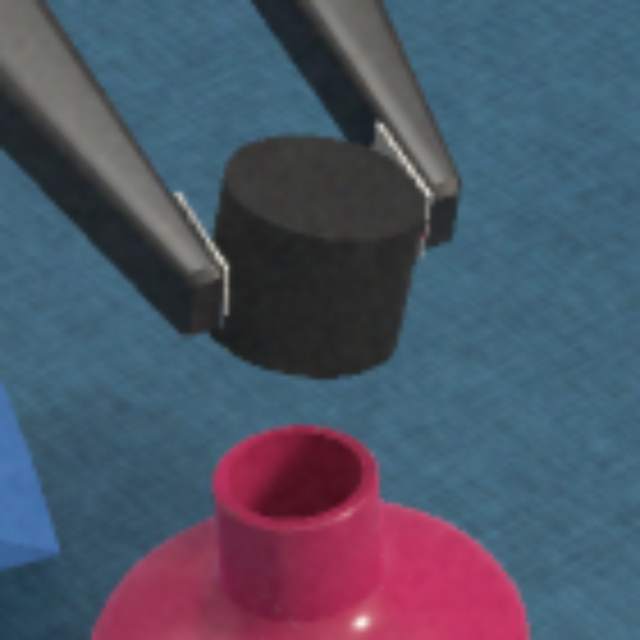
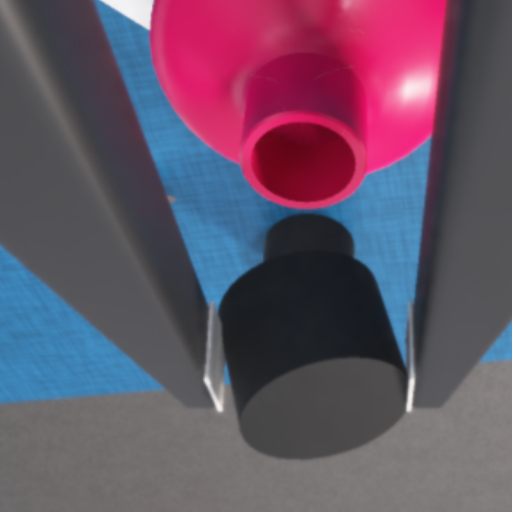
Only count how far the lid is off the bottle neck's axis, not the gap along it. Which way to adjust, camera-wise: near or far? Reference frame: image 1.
Far.

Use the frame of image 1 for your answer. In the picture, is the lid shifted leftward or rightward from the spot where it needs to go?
It's shifted rightward.

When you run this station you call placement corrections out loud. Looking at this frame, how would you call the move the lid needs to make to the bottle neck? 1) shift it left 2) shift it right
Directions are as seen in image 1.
1

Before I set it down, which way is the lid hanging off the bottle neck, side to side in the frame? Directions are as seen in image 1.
Right

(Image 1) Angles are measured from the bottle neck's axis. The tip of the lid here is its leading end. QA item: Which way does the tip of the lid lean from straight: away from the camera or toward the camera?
The tip leans 4° toward the camera.

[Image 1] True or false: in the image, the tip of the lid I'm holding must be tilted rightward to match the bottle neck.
True
